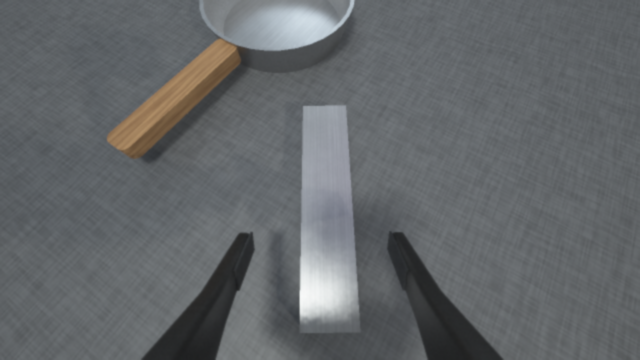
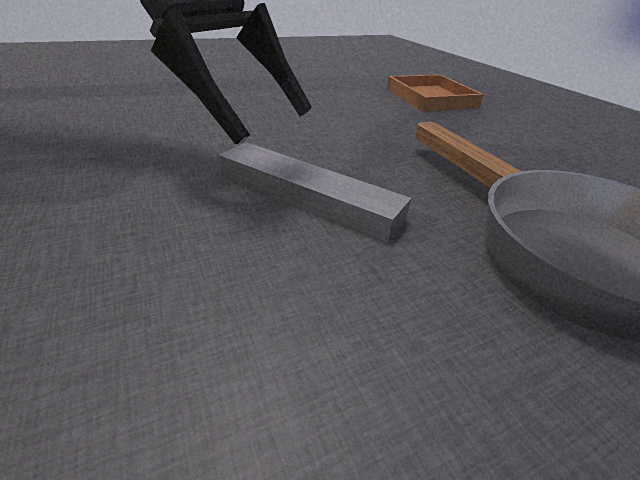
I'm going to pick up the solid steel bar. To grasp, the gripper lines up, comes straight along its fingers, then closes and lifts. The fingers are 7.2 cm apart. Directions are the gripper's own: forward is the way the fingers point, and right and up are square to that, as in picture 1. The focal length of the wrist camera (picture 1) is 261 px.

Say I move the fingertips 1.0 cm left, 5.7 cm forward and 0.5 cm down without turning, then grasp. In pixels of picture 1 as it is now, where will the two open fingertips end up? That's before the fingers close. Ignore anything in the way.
(259, 201) and (355, 200)

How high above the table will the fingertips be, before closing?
0.7 cm

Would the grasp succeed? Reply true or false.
true
